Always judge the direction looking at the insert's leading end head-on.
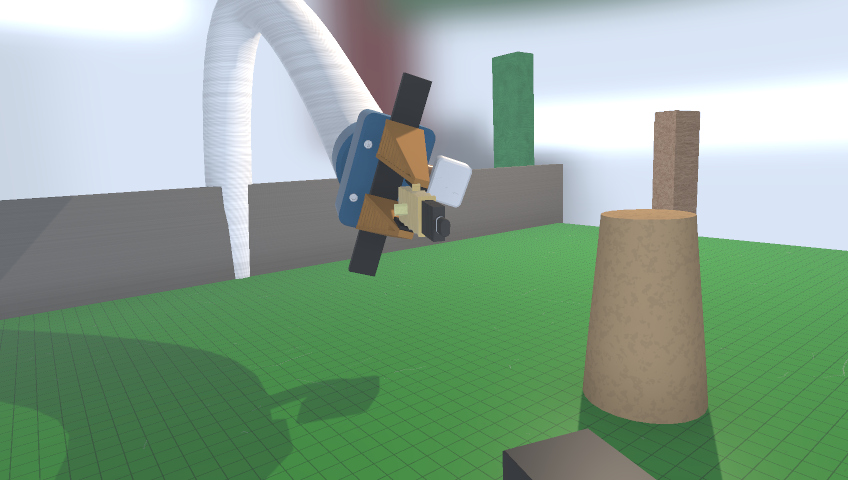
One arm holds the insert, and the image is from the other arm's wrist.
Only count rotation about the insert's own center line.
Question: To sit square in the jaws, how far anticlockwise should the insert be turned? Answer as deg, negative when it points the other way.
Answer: -17
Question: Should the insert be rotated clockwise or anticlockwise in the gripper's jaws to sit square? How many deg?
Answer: 17° clockwise
